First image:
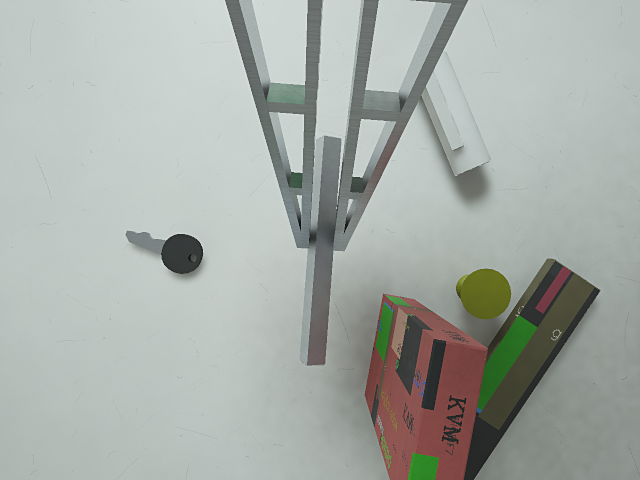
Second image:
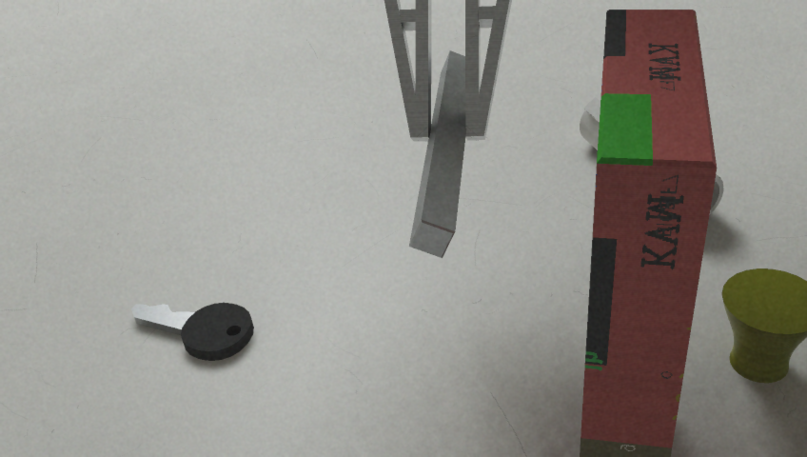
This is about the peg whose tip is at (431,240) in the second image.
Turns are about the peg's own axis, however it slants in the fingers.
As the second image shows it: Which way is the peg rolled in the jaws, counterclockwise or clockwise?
clockwise
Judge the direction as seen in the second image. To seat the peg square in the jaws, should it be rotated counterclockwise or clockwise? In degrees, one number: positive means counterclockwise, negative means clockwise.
+24
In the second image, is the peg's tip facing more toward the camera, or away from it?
toward
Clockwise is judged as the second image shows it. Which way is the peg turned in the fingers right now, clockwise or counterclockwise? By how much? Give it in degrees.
clockwise, 24°
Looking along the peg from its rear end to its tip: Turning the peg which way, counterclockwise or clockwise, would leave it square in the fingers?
clockwise
